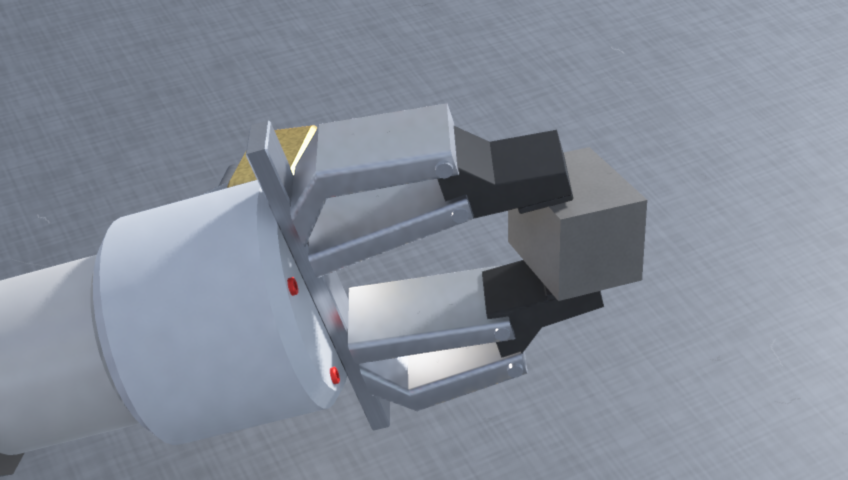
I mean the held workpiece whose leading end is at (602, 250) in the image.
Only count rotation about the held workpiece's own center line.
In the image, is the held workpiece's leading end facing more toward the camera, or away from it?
Toward
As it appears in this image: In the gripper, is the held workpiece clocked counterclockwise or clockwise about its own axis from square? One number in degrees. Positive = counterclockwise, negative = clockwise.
-16
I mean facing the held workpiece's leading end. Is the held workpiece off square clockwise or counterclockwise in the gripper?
Clockwise
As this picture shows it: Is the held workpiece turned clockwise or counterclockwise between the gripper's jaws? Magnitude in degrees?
Clockwise, 16°
